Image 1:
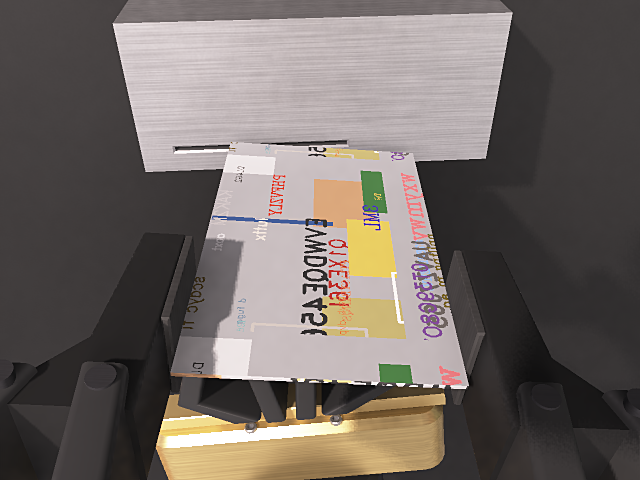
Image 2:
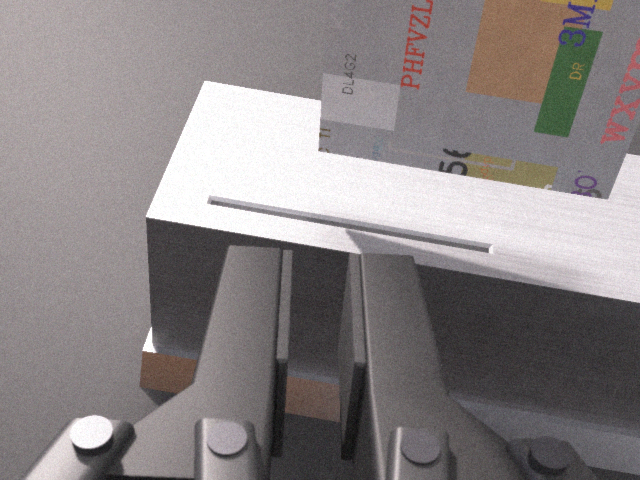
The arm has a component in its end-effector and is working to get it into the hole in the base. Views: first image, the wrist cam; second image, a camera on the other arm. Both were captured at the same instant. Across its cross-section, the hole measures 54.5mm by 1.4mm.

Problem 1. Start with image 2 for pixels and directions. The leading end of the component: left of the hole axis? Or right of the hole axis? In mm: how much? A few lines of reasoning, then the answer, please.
Tip at (460, 174), hole at (350, 224)
Gap along the axis ≈ 12.3 mm
Pushed straight in, it lands at (445, 222)
Its miss has a component of 91.5 px right
Scale that way ≈ 5.15 px/mm
Offset = 91.5 / 5.15 = 17.8 mm
Answer: right, 17.8 mm
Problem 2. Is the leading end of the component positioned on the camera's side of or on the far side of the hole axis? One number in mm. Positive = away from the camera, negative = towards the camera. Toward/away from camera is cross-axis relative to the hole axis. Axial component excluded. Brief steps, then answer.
Image 2: tip at (460, 174), hole at (350, 224)
Image 1: tip at (322, 148), hole at (261, 146)
Let g be the gap along the axis, d the offset away from image 2's camera, and s the offset to the right in image 2
s ≈ 17.8 mm
In image 2 it looks 13.1 mm out along the axis: 0.74 g + 0.67 d - 0.05 s = 13.1
In image 1 it looks -0.3 mm out along the axis: 0.48 g - 0.87 d + 0.01 s = -0.3
Solving: g = 12.3 mm, d = 7.3 mm
Answer: 7.3
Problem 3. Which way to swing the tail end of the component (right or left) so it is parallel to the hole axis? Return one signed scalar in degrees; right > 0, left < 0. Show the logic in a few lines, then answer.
Tip at (460, 174)
30 mm back along its center line: (492, 28)
If it were straight, that would be at (505, 30)
The difference has a component of 12.4 px left
At about 6.31 px/mm, that's 12.4 / 6.31 = 2.0 mm
Its tail end leans asin(2.0 / 30) = 4° that way, so its tip points right
Answer: 4
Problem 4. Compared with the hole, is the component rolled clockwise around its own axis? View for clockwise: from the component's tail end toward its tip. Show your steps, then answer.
Across its tip, its midline runs from (325, 151) to (599, 197)
Matched to the hole, that would run from (323, 158) to (598, 190)
So it's rolled about 4° clockwise
Answer: yes
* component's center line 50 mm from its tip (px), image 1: (321, 255)
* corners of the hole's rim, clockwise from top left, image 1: (177, 147), (344, 141), (344, 145), (178, 151)
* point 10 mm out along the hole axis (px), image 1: (261, 162)
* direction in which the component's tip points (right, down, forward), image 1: [0.00, -0.61, 0.80]
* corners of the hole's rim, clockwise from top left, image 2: (216, 198), (484, 245), (485, 250), (214, 203)
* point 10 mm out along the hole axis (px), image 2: (357, 184)
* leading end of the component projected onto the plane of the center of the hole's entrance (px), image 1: (319, 129)
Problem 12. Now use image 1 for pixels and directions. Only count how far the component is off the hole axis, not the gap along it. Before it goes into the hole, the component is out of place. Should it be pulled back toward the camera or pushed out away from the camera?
Pushed out
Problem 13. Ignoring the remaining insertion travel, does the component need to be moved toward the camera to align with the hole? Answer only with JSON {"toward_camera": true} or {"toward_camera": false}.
{"toward_camera": false}
